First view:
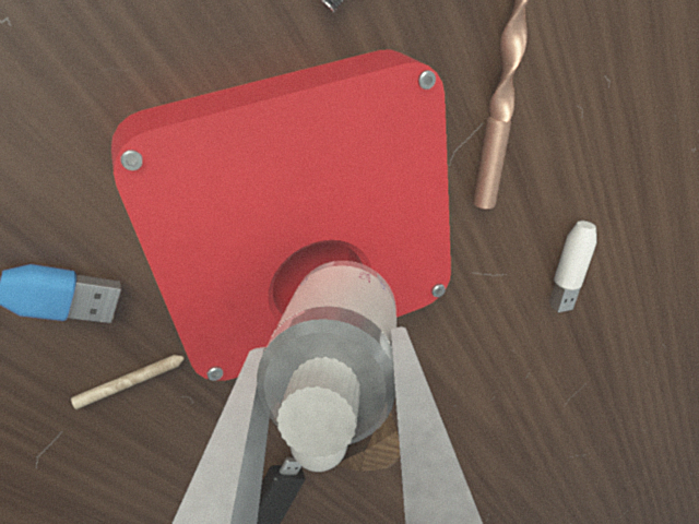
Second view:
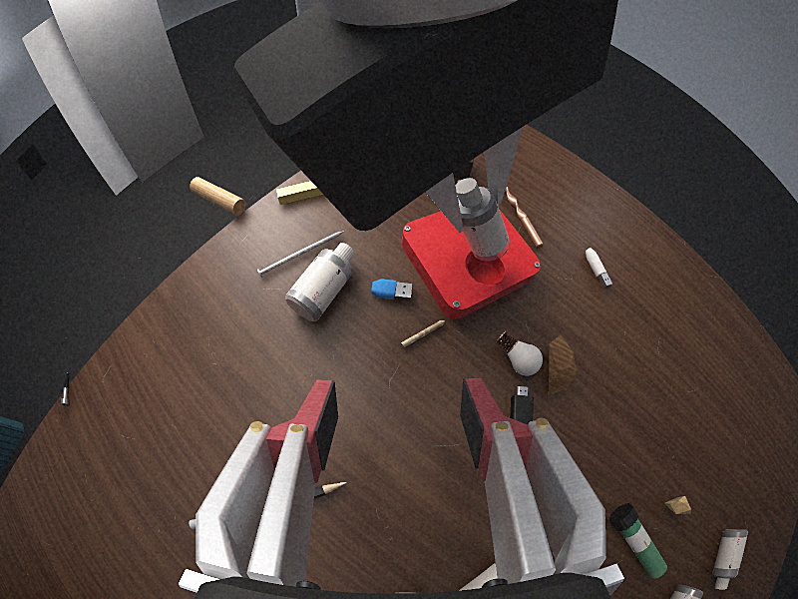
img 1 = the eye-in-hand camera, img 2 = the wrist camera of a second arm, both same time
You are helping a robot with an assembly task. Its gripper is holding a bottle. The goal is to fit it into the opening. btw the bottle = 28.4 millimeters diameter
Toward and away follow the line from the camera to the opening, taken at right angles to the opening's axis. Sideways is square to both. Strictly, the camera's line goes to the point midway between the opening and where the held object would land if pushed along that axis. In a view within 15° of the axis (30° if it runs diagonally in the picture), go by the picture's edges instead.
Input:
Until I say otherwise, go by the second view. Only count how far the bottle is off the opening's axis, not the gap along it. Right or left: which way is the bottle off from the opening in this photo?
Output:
It's off to the left.
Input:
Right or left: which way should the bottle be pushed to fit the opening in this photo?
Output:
It should be pushed to the right.
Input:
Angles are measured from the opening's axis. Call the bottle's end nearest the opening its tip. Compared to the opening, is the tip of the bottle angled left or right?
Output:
Right.
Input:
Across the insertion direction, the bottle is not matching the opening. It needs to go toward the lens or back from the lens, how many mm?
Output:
Toward the lens, 3.8 mm.
